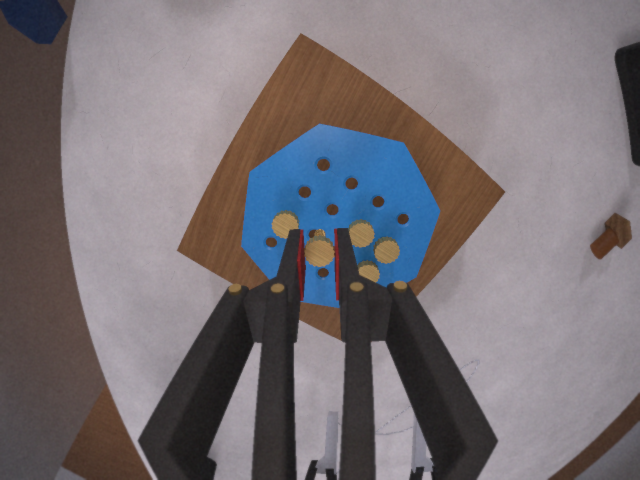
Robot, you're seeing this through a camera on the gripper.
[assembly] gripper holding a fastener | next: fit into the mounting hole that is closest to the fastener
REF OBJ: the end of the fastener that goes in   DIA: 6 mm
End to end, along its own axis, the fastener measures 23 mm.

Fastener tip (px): x=320, y=233
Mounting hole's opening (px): x=314, y=235
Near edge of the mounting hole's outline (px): x=314, y=229
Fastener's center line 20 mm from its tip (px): x=319, y=250
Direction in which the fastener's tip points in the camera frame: [0.01, -0.42, 0.91]
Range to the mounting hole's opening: 17.9 cm
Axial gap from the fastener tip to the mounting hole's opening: 8.2 mm
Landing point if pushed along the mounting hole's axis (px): x=320, y=227
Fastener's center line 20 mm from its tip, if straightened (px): x=319, y=250
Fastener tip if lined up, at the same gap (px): x=314, y=241
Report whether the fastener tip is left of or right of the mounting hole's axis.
Right
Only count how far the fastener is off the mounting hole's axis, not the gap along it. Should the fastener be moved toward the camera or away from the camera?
away from the camera
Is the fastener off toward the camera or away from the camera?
toward the camera
